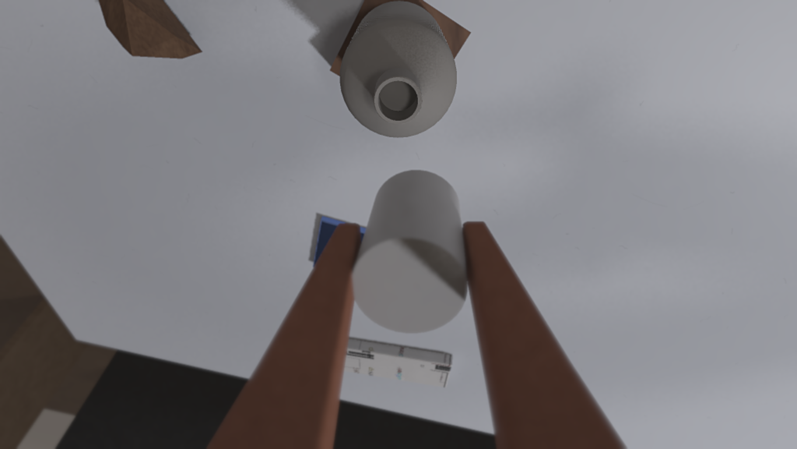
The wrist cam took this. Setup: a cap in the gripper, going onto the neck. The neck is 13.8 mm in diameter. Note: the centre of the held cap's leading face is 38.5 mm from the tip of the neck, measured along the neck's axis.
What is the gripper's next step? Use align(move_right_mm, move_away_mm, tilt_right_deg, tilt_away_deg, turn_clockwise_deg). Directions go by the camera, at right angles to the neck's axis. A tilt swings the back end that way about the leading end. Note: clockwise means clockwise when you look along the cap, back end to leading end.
align(-3.9, -13.0, 4, 4, 0)

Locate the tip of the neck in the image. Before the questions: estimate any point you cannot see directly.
(397, 101)

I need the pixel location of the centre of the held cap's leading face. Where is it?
(416, 209)

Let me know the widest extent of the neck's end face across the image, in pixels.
49

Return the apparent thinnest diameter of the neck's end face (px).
48

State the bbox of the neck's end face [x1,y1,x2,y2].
[373, 76, 422, 124]

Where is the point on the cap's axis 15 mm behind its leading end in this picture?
(413, 244)

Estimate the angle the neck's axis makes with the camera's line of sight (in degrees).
17

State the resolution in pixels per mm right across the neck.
3.6

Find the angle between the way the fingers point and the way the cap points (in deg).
5

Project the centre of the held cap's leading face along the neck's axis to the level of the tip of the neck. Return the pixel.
(412, 144)

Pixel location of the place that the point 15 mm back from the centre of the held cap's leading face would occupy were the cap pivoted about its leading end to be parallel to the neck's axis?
(419, 248)
